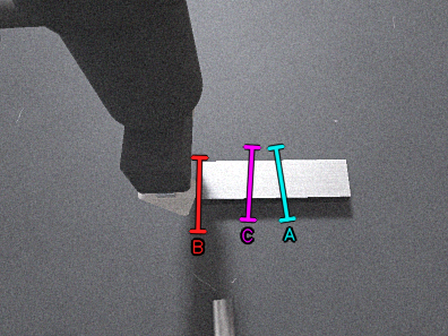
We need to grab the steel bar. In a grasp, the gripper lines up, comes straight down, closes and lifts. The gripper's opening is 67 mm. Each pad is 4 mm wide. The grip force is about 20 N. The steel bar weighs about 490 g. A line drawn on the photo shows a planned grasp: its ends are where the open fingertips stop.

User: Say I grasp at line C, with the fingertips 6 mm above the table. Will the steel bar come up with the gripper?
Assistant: Yes
